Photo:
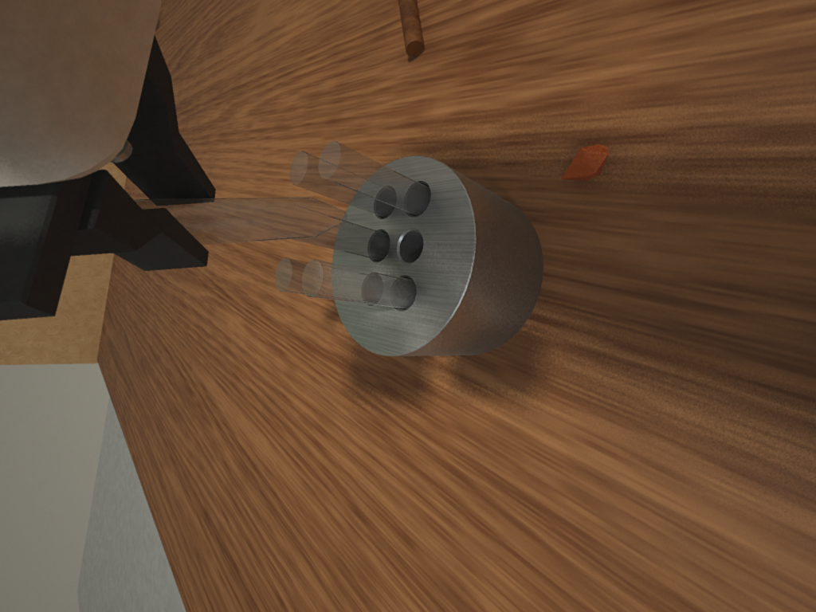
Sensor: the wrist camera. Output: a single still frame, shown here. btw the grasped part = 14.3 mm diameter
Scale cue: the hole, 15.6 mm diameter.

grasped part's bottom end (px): (345, 216)
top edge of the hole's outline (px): (414, 230)
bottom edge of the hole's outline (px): (405, 261)
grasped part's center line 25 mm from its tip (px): (279, 218)
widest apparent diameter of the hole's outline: 33 px
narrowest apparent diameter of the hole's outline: 23 px
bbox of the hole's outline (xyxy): [398, 230, 422, 262]
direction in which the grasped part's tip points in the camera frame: [0.84, -0.16, 0.52]
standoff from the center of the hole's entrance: 42 mm
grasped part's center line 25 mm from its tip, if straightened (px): (285, 196)
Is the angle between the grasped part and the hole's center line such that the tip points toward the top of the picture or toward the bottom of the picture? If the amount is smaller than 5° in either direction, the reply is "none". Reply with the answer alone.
up
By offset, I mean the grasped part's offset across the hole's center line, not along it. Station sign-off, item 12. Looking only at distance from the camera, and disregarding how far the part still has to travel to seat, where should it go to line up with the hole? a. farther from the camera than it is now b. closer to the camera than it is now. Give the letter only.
a
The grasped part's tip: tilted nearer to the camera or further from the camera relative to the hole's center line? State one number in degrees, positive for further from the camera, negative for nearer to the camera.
-10
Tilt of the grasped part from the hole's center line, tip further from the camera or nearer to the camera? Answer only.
nearer
